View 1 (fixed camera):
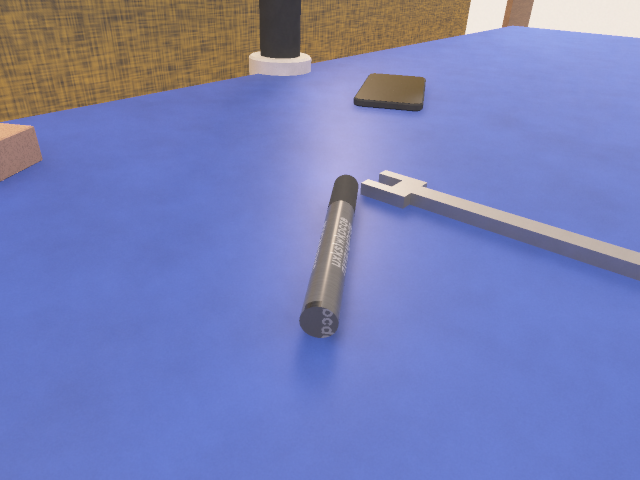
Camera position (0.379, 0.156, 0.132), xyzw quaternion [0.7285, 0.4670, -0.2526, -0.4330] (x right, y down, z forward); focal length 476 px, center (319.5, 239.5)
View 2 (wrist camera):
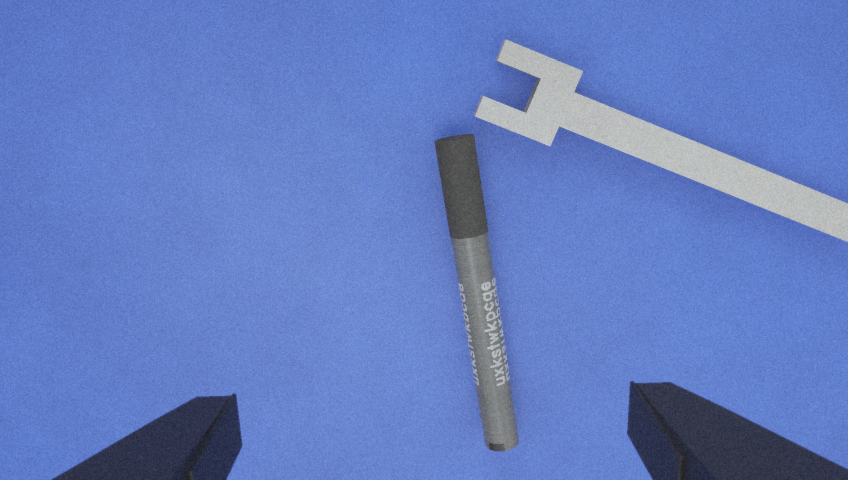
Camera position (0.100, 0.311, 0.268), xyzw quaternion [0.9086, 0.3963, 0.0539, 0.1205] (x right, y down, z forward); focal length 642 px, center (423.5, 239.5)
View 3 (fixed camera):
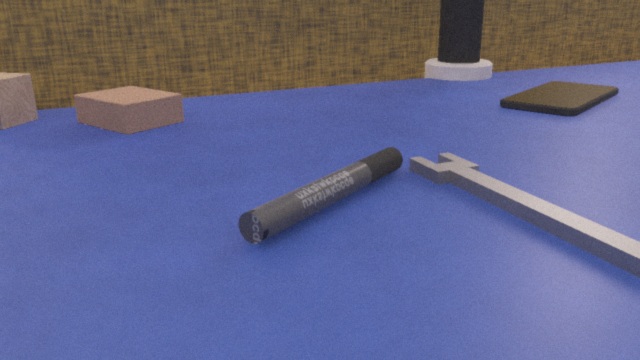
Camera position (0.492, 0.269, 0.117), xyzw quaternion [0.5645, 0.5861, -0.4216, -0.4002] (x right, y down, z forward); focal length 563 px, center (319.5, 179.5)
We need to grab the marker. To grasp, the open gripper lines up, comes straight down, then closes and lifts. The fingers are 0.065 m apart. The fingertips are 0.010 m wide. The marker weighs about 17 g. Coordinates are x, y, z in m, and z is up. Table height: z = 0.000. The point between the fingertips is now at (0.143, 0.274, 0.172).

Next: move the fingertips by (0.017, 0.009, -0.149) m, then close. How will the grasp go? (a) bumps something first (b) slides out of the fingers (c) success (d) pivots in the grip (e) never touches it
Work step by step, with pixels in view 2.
Open fingertips: (390, 232) and (555, 227)
Their height above the table: 0.022 m
Way in: clear.
Between the pads: nothing. They close 0.006 m short of it.
Answer: e
